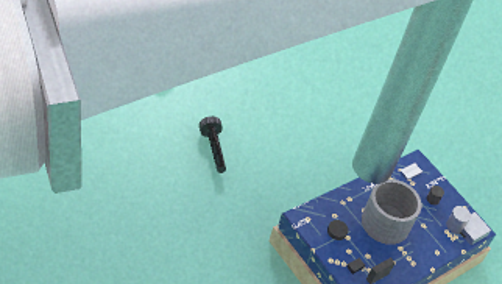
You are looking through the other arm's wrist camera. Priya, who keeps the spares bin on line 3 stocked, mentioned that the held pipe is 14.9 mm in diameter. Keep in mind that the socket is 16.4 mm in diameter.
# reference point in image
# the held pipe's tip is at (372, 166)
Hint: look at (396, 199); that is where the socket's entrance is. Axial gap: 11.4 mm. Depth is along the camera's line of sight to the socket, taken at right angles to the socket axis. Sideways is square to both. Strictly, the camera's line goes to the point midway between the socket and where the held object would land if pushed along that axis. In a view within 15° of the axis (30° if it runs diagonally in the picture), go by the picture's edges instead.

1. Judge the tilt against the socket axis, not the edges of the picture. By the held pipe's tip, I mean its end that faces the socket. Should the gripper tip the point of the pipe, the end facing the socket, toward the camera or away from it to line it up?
Toward the camera

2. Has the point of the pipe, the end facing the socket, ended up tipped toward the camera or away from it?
Away from it

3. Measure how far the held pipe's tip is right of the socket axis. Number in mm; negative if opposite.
-12.8

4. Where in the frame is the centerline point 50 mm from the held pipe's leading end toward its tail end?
(417, 65)

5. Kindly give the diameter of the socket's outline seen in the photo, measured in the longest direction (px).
45 px

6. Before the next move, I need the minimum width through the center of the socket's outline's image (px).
33 px

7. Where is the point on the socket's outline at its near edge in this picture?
(390, 215)

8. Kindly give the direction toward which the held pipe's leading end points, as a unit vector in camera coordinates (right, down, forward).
[-0.04, 0.57, 0.82]

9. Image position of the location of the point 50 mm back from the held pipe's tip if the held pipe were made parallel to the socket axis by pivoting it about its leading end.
(414, 60)

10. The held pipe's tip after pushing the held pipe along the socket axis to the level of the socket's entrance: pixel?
(363, 187)
